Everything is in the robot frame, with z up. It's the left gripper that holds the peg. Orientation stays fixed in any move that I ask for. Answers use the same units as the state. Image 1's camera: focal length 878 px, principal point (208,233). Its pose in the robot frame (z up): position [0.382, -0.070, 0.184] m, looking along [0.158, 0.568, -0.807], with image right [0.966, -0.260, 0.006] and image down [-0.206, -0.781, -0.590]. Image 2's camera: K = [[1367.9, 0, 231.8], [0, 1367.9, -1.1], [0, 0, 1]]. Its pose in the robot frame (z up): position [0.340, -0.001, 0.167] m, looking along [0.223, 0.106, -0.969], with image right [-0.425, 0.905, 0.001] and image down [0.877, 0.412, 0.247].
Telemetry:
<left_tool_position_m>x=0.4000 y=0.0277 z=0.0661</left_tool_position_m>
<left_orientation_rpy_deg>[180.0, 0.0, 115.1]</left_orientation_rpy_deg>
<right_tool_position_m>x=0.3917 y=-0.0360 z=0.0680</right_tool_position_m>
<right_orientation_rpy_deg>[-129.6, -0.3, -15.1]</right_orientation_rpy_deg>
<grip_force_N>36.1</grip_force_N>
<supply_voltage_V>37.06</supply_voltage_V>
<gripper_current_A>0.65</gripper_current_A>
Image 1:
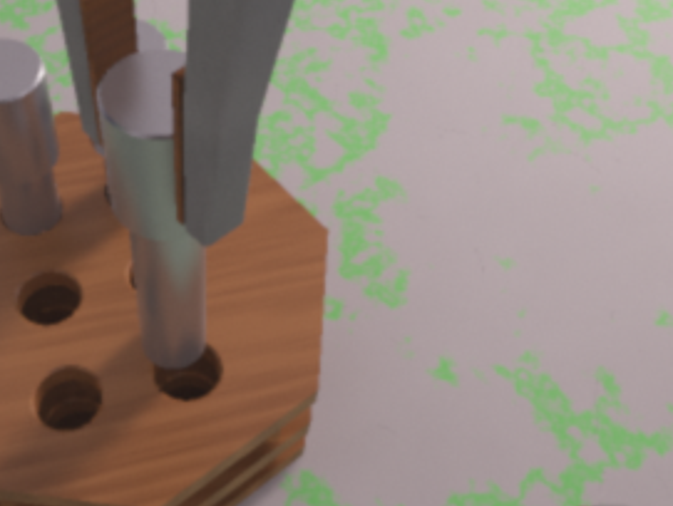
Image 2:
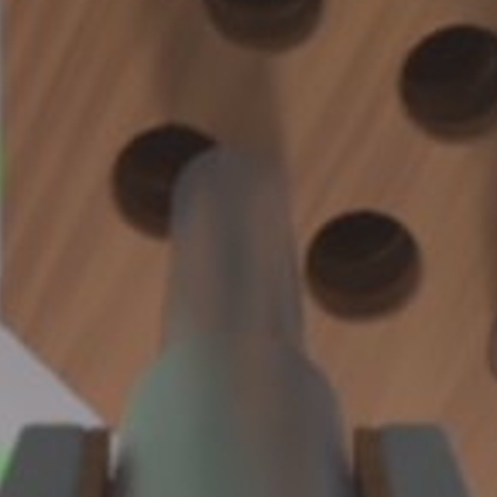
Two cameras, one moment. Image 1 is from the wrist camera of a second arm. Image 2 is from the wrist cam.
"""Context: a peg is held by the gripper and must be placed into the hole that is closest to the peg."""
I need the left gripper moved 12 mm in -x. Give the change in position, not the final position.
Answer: x=-0.0120 y=0.0000 z=0.0000

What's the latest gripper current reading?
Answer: 0.65 A

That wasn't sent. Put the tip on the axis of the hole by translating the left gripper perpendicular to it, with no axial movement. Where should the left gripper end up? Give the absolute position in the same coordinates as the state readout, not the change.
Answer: x=0.4011 y=0.0196 z=0.0661
